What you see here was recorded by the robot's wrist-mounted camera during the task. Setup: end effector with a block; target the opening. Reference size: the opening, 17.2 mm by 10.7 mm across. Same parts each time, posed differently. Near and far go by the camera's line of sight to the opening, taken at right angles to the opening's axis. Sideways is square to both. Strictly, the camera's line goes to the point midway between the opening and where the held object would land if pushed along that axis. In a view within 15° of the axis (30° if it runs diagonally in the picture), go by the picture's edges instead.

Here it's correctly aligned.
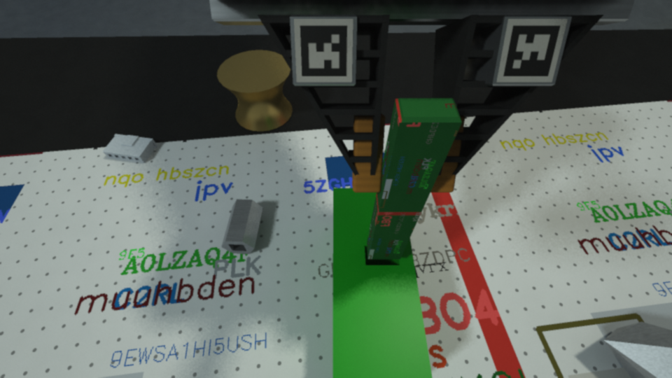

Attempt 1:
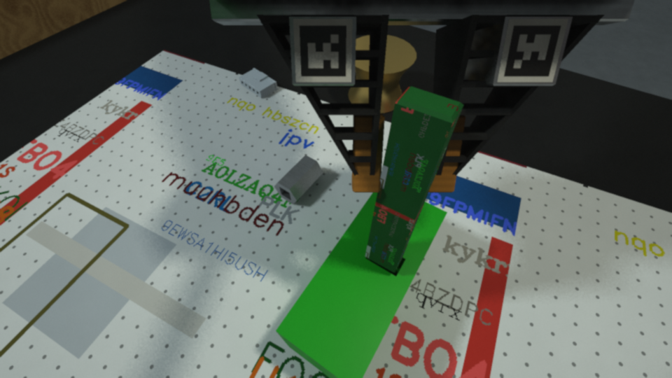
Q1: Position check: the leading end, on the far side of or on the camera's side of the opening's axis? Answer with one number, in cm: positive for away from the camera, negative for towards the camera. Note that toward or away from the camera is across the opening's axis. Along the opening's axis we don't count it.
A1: -0.14

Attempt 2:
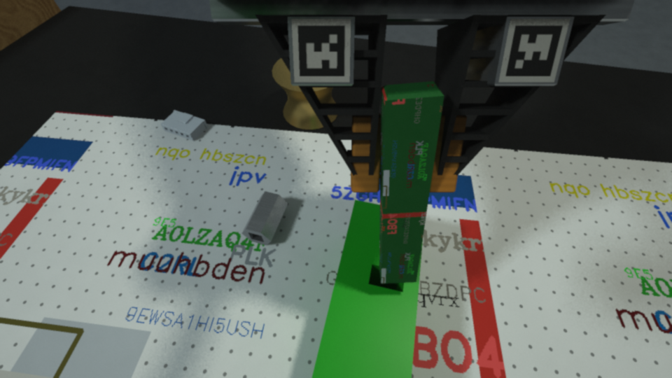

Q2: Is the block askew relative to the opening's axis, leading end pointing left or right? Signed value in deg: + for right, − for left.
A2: +11.5

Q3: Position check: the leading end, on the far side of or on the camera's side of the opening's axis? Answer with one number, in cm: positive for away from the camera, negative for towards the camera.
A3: -0.11

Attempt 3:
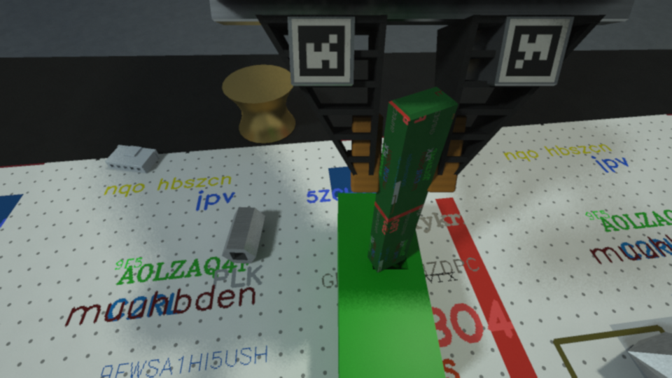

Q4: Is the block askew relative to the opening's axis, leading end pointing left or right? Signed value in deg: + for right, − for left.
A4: +1.1
